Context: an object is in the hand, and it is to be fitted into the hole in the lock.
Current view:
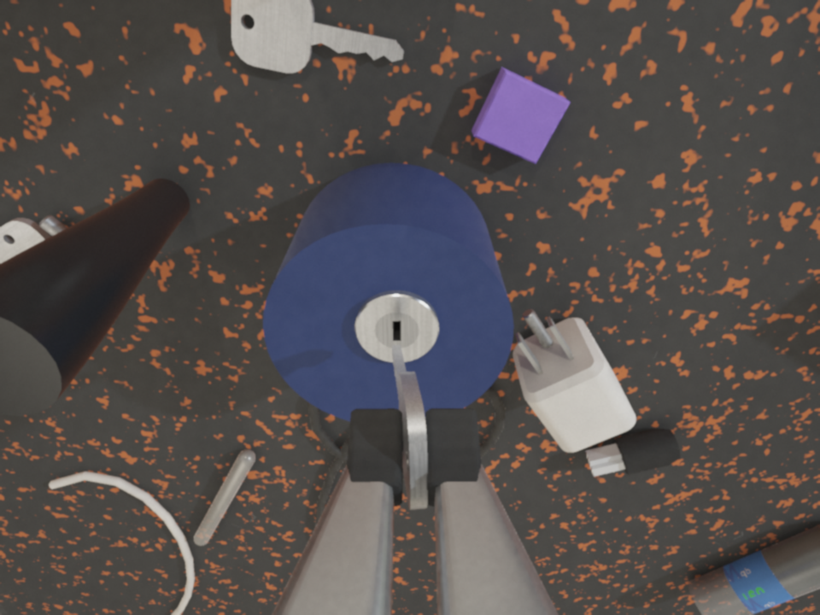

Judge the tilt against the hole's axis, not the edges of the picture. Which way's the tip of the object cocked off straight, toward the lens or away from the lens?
Away
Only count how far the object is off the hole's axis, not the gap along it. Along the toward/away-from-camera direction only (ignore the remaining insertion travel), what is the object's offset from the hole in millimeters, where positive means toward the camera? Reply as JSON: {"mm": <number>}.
{"mm": -0.7}
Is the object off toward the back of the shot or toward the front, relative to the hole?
Toward the back
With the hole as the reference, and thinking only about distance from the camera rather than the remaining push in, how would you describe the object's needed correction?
Closer to the camera
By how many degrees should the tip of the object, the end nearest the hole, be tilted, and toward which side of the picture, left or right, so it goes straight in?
5.7° to the right
